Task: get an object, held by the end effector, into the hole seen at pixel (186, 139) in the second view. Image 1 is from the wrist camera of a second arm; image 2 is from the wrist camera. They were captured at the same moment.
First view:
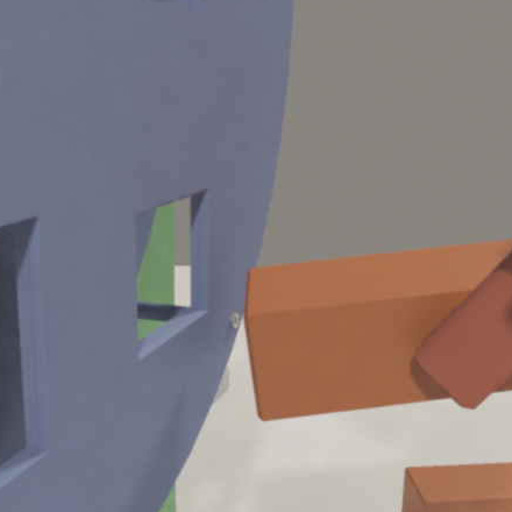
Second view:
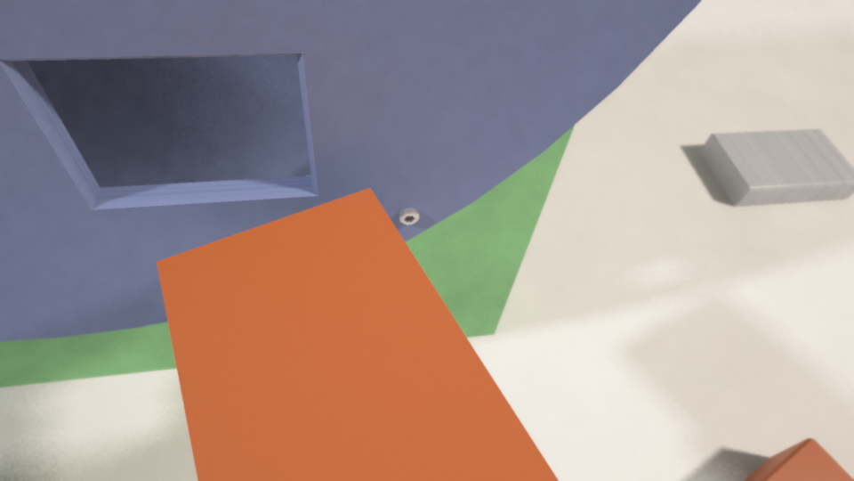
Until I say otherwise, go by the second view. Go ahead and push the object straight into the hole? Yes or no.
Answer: No. Tilt the object's rear end 14 degrees left and 12 degrees away from the camera, pivoting on its tip. Turn it 5 degrees clockwise, as seen from its rear end. Shift the object 18 mm left and 17 mm toward the camera. Then slide it straight in.
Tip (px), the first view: [251, 341]
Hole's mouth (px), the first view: [176, 267]
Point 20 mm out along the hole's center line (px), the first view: [260, 276]
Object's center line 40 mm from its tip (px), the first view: [411, 322]
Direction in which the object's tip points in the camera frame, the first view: [-0.99, 0.12, -0.08]
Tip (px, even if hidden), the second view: [286, 270]
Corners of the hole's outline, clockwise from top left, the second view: [9, 65], [296, 59], [313, 192], [95, 205]
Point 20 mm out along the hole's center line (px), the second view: [171, 234]
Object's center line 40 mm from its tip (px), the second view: [366, 466]
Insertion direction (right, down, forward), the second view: [-0.16, -0.79, 0.59]
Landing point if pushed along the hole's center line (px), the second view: [285, 212]
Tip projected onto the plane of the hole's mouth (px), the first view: [198, 335]

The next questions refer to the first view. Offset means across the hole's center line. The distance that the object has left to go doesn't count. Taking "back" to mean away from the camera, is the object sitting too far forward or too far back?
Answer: too far back
